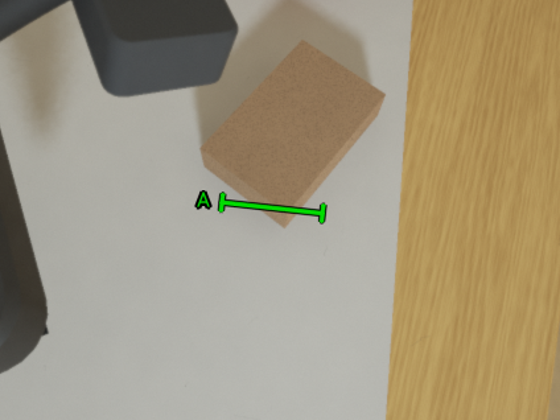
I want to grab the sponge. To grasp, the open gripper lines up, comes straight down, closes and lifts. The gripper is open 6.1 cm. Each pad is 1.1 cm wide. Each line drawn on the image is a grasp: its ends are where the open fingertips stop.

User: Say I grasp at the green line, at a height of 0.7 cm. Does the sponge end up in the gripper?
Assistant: No.
